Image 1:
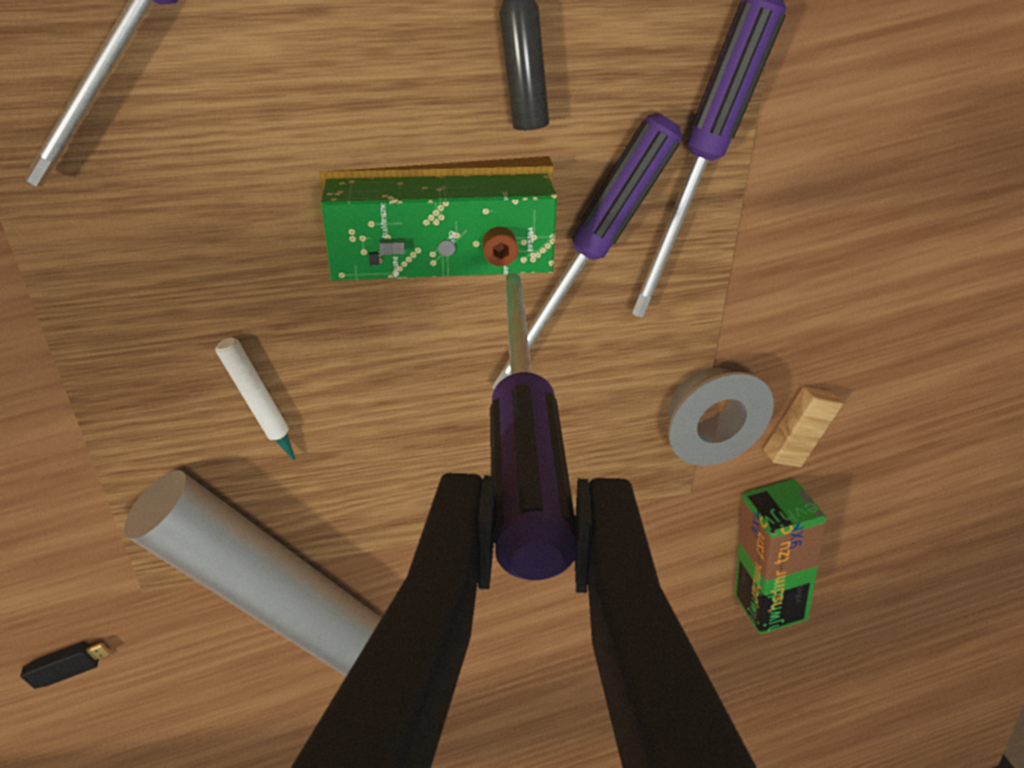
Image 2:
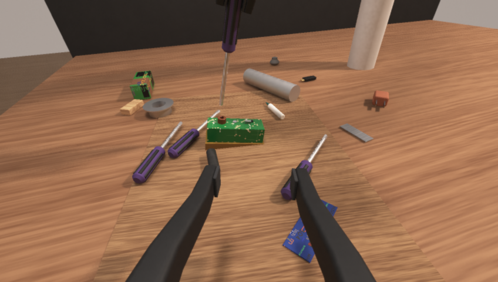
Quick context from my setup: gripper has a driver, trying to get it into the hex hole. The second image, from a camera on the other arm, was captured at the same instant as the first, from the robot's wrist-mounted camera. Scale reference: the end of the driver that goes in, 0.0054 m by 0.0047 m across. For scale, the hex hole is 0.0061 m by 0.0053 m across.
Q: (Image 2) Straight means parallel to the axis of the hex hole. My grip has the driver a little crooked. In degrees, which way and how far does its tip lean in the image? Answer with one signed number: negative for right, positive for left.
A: 4.8°

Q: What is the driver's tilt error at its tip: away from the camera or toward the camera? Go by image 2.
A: The tip is off by 3.1° away from the camera.

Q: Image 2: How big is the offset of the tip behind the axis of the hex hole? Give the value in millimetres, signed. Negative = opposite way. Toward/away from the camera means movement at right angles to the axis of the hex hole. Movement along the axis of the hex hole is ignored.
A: 1.4

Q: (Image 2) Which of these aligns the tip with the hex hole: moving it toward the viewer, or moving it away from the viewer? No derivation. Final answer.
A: toward
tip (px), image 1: [513, 279]
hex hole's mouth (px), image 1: [501, 251]
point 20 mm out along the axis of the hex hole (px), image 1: [507, 277]
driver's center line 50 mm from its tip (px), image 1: [519, 354]
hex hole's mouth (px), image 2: [221, 117]
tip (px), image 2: [220, 104]
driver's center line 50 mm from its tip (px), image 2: [225, 68]
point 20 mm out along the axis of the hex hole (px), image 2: [222, 104]
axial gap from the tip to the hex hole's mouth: 18.4 mm
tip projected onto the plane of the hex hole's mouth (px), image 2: [220, 116]
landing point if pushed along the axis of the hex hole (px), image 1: [506, 255]
